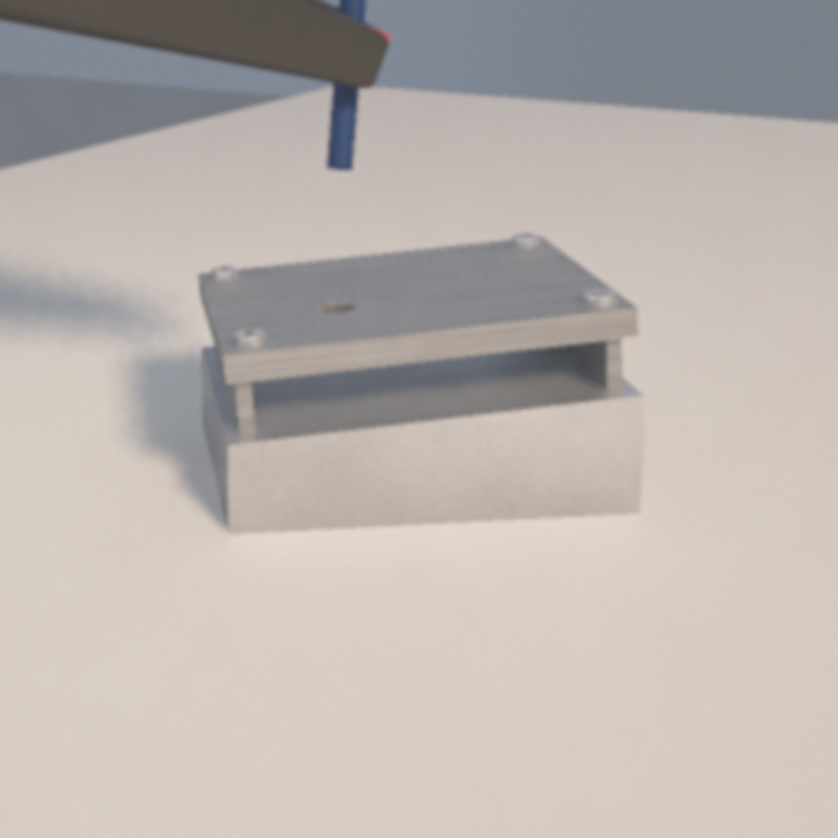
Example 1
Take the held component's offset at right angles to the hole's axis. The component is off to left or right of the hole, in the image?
Right
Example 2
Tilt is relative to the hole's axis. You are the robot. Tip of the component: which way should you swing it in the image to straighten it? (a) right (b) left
a
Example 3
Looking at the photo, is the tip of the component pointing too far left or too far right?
It's pointing too far left.
